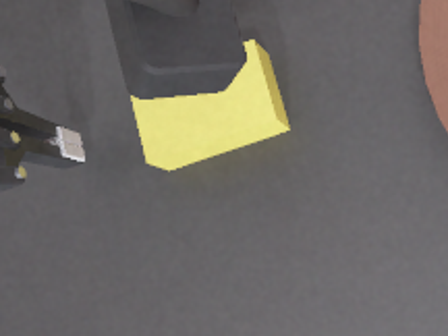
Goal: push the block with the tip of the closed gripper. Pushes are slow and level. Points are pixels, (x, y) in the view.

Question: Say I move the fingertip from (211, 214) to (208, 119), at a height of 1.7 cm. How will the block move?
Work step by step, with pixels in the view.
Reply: In the view, it goes mostly up.
The center of mass is at (211, 105). Projected to the push's height, it's at (206, 103).
The push's line passes through the center of mass.
Pushing up, through the center of mass, slides it with almost no turn.
Answer: It slides along with almost no turn.
